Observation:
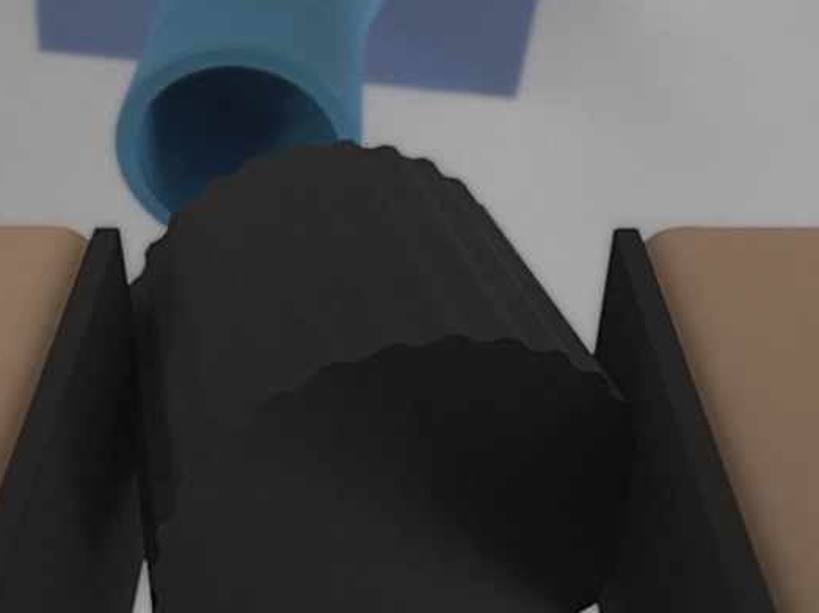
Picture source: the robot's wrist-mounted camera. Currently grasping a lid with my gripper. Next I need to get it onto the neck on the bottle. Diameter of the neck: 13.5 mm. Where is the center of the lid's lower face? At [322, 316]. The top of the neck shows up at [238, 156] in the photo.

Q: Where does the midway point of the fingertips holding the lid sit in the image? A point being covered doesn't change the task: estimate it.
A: [366, 365]
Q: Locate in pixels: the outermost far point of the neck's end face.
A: [229, 254]
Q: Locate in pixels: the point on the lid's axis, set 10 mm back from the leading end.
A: [377, 457]
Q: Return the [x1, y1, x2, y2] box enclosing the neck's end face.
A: [113, 44, 362, 255]
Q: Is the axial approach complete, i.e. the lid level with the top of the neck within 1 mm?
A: no
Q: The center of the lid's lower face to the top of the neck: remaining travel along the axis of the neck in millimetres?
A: 9.6 mm
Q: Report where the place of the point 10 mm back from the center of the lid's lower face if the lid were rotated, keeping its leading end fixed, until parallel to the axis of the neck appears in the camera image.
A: [313, 480]
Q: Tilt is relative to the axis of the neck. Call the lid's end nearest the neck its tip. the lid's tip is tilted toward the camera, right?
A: no
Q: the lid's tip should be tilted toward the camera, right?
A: yes
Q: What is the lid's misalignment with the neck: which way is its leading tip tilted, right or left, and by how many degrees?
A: Left, 14 degrees
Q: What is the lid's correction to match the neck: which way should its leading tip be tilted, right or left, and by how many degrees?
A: Right, 14 degrees
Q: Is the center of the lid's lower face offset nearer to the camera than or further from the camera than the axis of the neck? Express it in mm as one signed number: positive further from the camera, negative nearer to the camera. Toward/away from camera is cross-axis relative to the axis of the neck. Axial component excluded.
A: 2.4
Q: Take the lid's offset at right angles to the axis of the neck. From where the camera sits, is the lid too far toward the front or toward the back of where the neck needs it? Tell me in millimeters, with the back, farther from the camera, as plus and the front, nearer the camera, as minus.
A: +2.4 mm
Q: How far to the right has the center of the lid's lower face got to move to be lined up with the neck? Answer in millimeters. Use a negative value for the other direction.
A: -5.2
